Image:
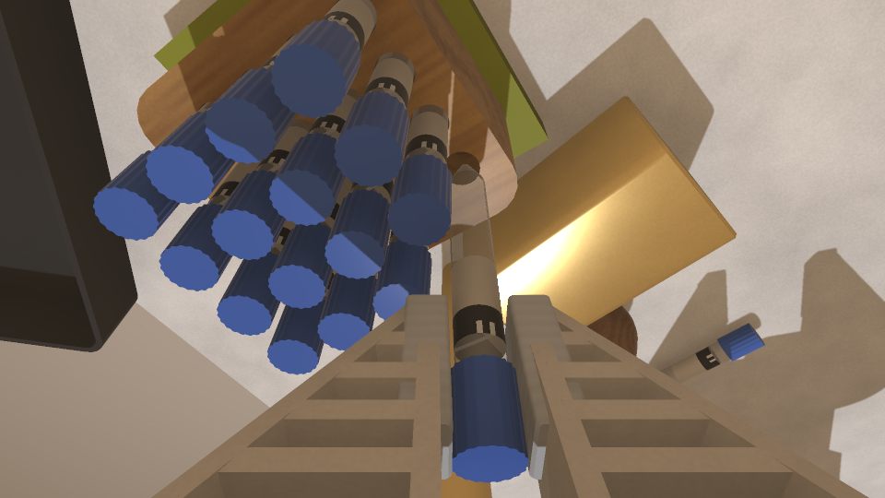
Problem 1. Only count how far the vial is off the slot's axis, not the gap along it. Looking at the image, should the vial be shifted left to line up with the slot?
Yes

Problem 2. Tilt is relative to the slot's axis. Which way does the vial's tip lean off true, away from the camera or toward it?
Toward

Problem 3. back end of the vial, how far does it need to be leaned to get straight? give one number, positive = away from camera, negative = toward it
-5°

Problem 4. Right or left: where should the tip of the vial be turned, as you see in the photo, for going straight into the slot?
right
